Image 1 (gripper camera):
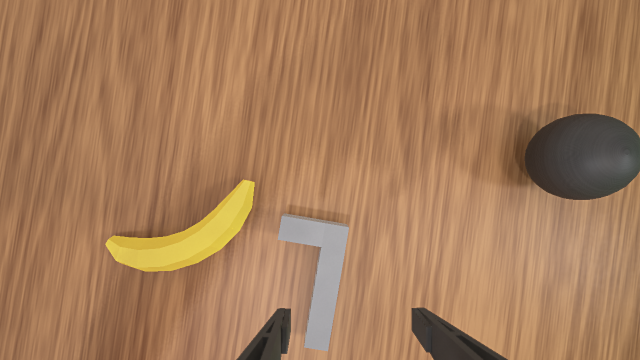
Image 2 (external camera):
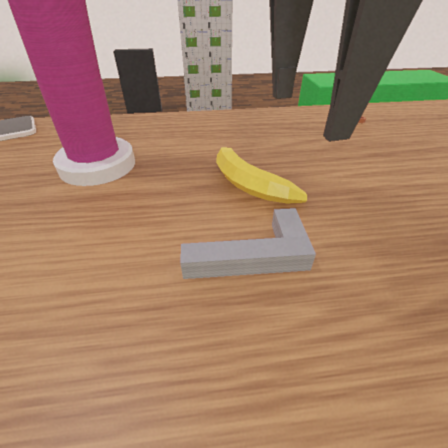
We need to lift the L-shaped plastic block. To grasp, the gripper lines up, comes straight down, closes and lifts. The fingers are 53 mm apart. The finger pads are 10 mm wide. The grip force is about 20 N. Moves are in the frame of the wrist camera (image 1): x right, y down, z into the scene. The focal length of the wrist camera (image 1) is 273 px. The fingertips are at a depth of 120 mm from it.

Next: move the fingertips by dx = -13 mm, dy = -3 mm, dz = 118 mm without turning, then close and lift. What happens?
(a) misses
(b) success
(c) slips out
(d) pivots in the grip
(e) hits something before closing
b

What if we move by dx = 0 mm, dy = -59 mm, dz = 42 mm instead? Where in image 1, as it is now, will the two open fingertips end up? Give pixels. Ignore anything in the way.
[298, 184] and [387, 184]

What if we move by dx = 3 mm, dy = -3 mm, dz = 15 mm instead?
[300, 298] and [407, 297]

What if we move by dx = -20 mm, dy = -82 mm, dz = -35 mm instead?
[216, 113] and [385, 115]
